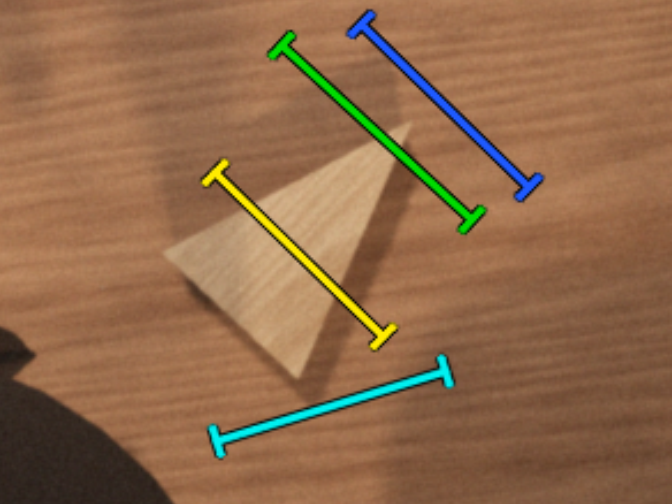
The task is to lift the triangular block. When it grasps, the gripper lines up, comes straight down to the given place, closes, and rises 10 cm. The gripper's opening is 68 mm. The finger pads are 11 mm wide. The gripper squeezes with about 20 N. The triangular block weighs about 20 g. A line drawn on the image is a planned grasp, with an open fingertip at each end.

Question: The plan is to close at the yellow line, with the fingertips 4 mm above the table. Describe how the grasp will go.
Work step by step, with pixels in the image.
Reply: Open fingertips: (215, 172) and (383, 336)
Way in: clear.
The fingers overlap it by 14 mm from their tips.
Width at the pads: 35 mm
Once gripped, the pads press on it about 20° from head-on.
Weight: about 20 g
Center of mass: (292, 252), 1 mm horizontally from the middle of where it's gripped
The pads can hold that.
Answer: It's held firmly, and lifts cleanly.
